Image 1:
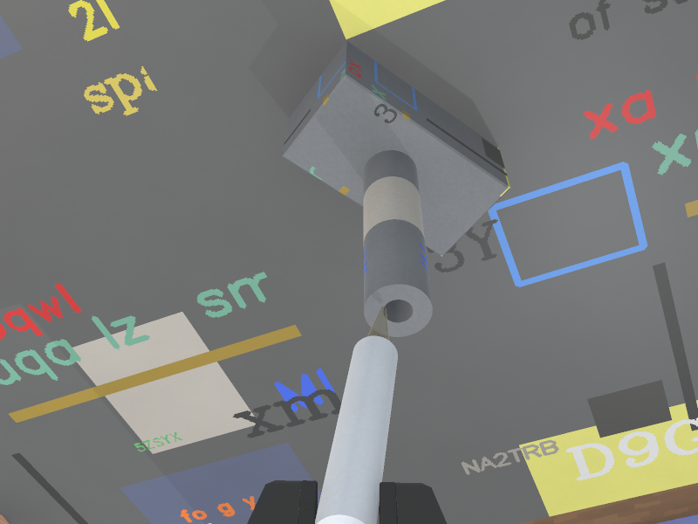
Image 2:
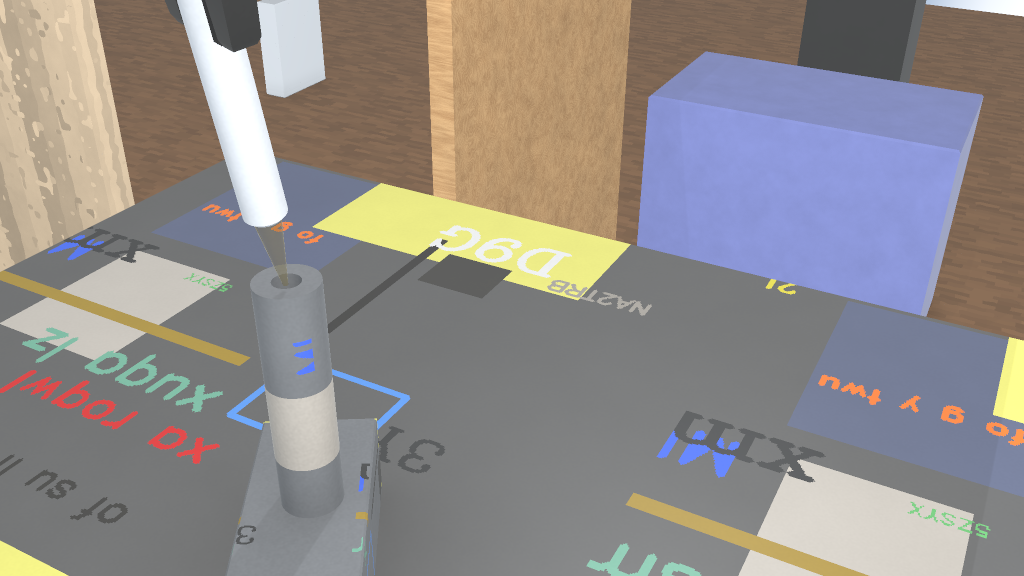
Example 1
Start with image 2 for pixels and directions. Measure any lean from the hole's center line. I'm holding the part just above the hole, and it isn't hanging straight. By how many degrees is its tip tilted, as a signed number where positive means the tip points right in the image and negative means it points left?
6.6°
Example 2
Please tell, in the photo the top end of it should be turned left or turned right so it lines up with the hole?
right
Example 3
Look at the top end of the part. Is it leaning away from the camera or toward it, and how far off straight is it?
Toward the camera, 10.2 degrees
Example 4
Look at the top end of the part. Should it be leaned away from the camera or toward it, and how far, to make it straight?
Away from the camera, 10.2 degrees
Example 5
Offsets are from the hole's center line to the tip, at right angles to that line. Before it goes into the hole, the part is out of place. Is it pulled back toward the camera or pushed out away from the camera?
Pulled back
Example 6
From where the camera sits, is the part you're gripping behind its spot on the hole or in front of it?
In front
